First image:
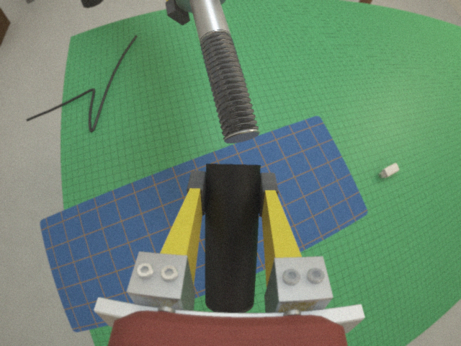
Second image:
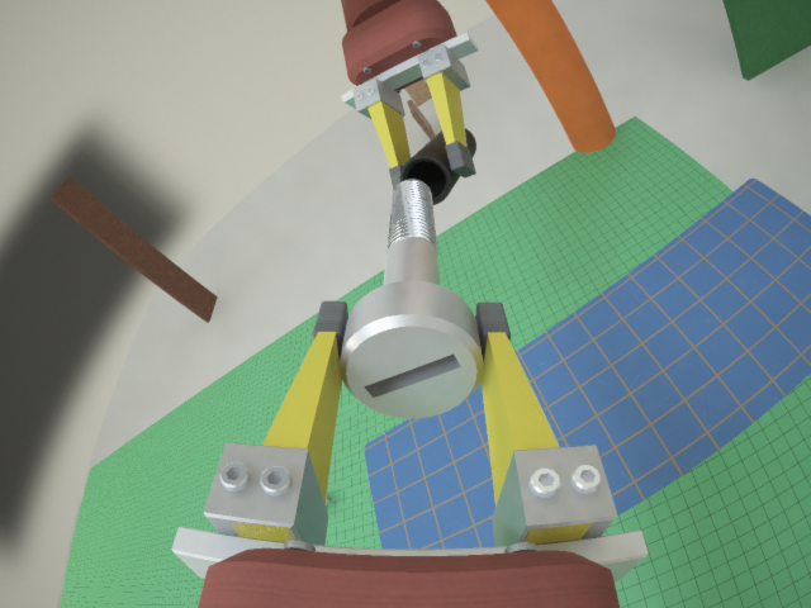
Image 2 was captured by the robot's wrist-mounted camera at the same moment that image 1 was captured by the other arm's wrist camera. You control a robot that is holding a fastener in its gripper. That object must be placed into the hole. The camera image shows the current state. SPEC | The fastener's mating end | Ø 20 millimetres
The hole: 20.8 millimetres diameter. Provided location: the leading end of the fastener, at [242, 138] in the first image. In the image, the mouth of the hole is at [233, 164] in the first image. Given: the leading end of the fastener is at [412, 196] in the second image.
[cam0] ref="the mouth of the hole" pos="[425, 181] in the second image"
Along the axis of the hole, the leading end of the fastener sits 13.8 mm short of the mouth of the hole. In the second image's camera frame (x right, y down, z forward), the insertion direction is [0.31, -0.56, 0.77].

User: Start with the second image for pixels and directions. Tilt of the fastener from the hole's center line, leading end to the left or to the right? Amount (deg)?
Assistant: Left, 17°
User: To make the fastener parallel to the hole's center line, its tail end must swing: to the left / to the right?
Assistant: Left
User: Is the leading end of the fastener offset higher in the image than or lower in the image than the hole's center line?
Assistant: Lower
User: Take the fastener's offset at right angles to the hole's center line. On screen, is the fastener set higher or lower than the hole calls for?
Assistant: lower
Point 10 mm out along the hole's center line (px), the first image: [233, 144]
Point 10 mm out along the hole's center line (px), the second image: [420, 187]
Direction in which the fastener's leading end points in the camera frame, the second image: [0.01, -0.58, 0.81]
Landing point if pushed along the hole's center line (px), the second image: [420, 187]
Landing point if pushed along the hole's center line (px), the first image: [241, 164]
